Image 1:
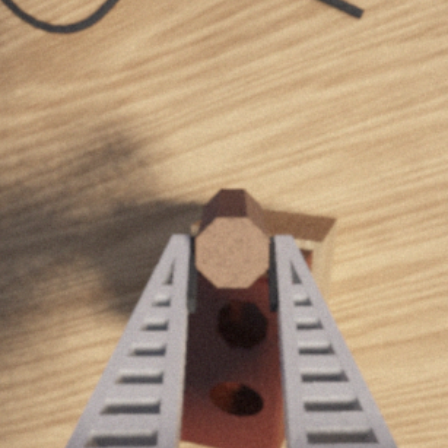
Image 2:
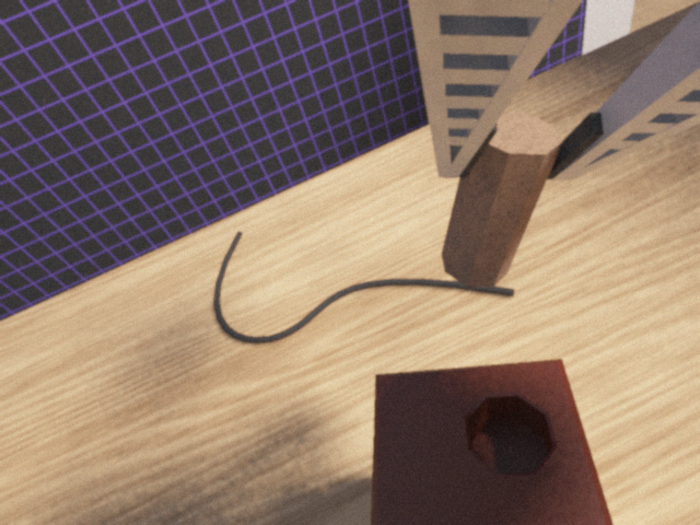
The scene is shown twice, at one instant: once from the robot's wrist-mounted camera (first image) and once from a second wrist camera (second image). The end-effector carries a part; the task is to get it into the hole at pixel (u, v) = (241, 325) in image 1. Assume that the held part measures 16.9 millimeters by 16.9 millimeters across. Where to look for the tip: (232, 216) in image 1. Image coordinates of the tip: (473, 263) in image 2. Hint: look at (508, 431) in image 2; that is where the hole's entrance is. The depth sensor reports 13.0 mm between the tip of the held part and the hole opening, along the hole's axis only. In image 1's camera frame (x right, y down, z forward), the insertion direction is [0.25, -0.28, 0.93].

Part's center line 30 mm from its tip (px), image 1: (232, 242)
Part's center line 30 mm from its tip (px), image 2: (503, 170)
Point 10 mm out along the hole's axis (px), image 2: (507, 411)
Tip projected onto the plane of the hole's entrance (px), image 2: (477, 293)
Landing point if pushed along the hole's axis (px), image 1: (244, 208)
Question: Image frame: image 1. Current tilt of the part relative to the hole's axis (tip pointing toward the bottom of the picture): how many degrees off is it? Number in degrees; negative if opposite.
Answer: -1
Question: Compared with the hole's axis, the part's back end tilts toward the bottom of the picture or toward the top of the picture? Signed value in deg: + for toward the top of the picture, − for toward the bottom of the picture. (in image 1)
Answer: -1
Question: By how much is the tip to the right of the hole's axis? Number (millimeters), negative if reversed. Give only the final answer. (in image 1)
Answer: +1.5
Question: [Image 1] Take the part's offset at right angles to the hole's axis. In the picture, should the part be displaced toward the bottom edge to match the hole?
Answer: Yes
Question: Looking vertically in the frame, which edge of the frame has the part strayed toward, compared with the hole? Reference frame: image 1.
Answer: The top edge
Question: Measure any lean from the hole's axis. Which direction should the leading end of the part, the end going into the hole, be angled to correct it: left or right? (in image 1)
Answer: right
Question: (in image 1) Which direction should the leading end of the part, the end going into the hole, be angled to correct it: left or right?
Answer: right
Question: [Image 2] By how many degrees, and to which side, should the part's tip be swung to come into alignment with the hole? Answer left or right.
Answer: 17 degrees, right
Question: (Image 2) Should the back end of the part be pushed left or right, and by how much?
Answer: Left, 17°
